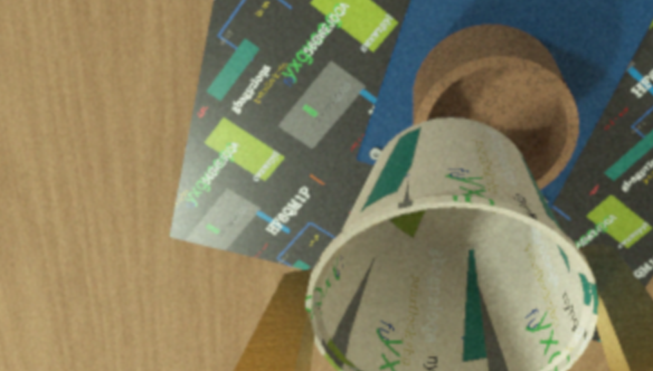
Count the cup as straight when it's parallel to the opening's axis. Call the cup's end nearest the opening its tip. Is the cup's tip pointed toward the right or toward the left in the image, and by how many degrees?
Toward the right, 3°
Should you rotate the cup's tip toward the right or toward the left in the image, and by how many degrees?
Toward the left, 3°
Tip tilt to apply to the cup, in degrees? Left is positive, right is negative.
+3°
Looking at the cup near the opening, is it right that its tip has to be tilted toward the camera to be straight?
No
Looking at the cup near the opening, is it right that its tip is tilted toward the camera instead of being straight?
Yes
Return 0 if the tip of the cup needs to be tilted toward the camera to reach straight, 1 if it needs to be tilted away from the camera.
1
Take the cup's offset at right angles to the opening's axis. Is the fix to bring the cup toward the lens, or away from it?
Away from the lens, 3.2 mm.
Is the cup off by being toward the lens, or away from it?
Toward the lens, 3.2 mm.
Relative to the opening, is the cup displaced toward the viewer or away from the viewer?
Toward the viewer
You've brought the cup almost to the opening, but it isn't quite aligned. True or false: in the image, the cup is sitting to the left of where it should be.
True
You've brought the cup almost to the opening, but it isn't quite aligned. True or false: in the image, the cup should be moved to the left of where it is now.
False
